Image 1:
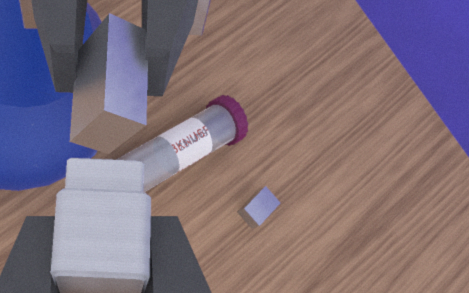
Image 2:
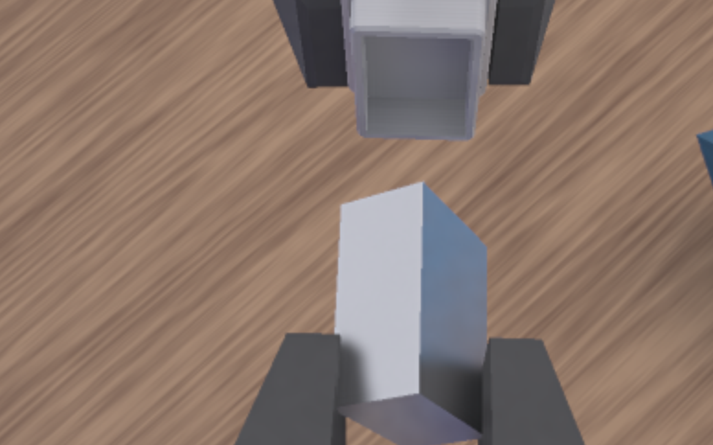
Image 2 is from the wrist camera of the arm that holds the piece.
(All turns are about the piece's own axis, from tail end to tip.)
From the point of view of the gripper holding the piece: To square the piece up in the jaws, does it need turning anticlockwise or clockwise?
Clockwise
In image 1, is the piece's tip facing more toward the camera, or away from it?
Toward
